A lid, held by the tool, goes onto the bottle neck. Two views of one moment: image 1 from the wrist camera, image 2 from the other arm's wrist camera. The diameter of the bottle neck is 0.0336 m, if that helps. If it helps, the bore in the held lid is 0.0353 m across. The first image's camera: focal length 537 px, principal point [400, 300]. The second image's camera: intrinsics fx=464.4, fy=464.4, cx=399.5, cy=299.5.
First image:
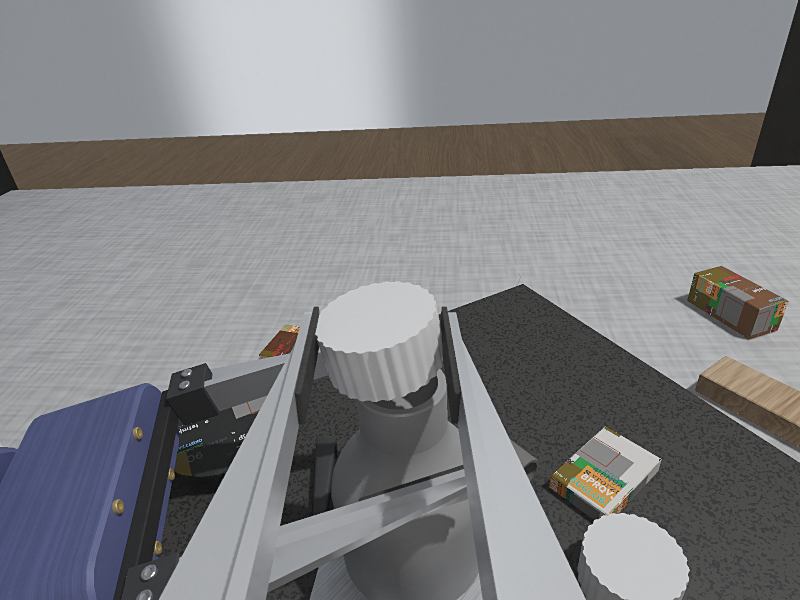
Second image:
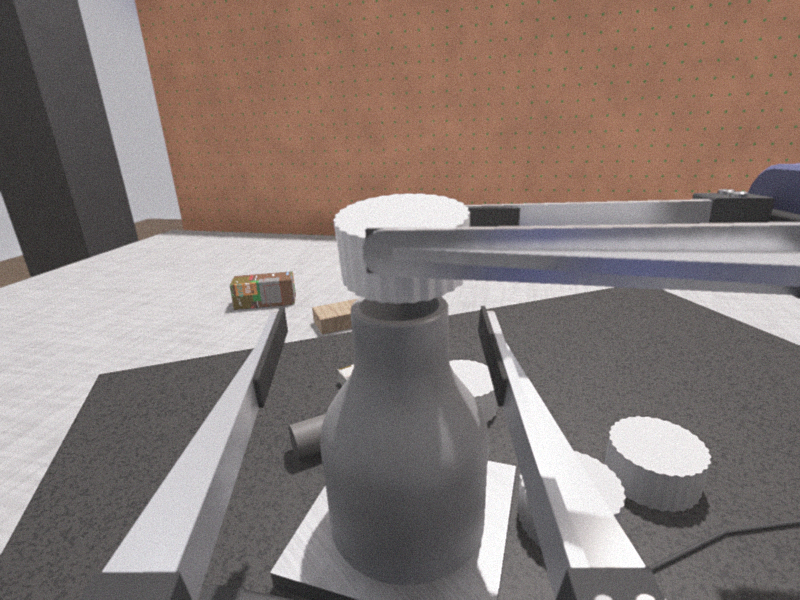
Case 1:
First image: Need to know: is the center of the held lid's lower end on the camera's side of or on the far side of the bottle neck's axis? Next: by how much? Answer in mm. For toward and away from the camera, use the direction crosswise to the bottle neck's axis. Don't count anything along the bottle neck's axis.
2.8 mm to the camera's side

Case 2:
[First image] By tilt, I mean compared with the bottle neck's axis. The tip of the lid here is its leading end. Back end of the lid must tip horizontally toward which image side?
Right

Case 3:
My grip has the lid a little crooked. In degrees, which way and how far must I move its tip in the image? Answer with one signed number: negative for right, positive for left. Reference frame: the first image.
7°

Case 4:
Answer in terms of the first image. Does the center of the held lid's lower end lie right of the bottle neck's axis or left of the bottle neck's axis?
left

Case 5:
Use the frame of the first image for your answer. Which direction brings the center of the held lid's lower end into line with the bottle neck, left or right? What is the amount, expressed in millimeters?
4.1 mm right
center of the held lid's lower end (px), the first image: [386, 360]
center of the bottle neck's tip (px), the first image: [400, 382]
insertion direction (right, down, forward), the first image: [0.06, 0.85, 0.53]
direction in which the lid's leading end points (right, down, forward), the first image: [0.19, 0.83, 0.52]
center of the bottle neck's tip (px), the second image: [399, 304]
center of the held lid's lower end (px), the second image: [404, 272]
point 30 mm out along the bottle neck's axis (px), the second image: [395, 217]
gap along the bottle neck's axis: 13.0 mm
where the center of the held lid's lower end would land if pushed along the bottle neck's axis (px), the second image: [406, 309]
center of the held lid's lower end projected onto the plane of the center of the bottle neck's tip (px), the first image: [389, 389]
